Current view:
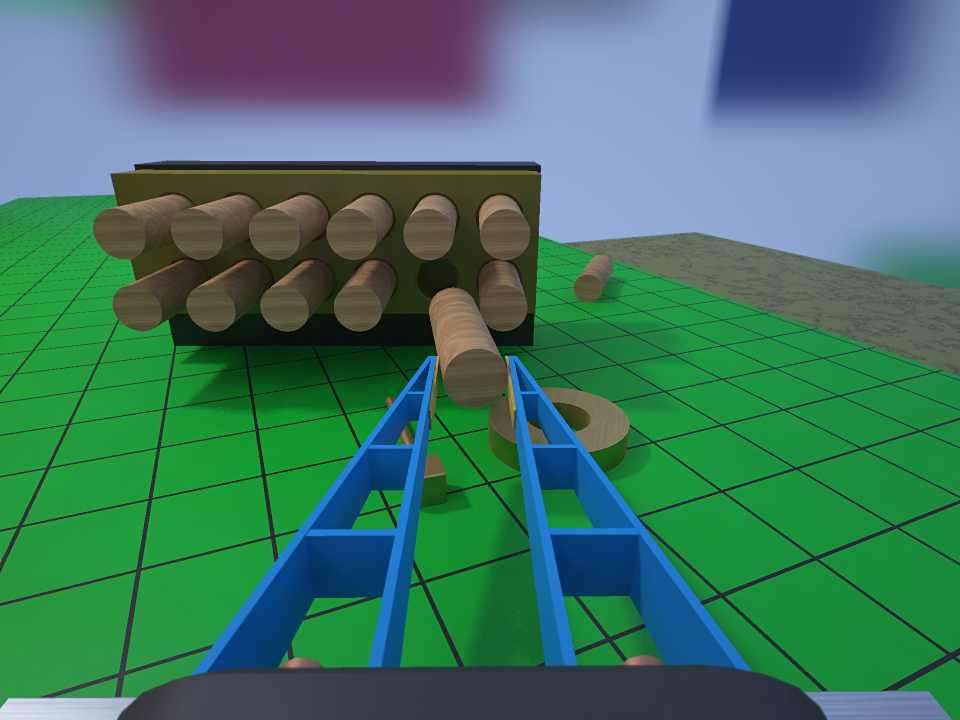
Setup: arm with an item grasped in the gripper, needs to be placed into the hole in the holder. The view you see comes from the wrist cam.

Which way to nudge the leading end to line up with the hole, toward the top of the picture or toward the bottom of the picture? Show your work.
Leading end at [452, 310], hole at [437, 280]
Gap along the axis ≈ 43.9 mm
Pushed straight in, it lands at [455, 282]
Its miss has a component of 2.1 px toward the bottom of the picture
Scale that way ≈ 2.11 px/mm
Offset = 2.1 / 2.11 = 1.0 mm
Final answer: up

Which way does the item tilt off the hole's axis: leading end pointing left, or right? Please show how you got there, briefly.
Leading end at [452, 310]
50 mm back along its center line: [468, 357]
If it were straight, that would be at [447, 358]
The difference has a component of 21.0 px right
At about 3.18 px/mm, that's 21.0 / 3.18 = 6.6 mm
Its rear end leans asin(6.6 / 50) = 8° that way, so its leading end points left
Final answer: left
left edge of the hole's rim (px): [416, 280]
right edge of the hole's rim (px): [457, 280]
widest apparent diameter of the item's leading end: 47 px
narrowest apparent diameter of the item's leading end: 45 px
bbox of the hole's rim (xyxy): [416, 260, 457, 300]
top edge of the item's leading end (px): [452, 287]
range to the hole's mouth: 26.8 cm
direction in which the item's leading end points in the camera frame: [-0.14, -0.39, 0.91]
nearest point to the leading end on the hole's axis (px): [430, 308]
